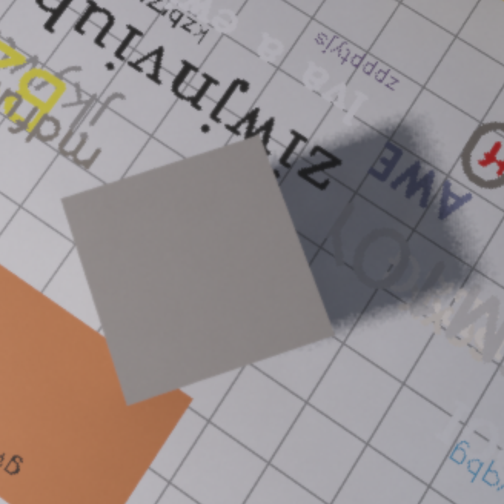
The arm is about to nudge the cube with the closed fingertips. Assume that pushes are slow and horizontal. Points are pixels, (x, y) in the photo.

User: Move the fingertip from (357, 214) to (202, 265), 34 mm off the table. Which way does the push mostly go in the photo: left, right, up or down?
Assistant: left

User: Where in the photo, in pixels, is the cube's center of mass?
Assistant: (184, 275)

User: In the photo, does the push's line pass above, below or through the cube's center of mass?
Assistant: Through it

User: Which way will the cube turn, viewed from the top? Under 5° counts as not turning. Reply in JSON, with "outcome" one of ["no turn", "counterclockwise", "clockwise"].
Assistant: {"outcome": "no turn"}
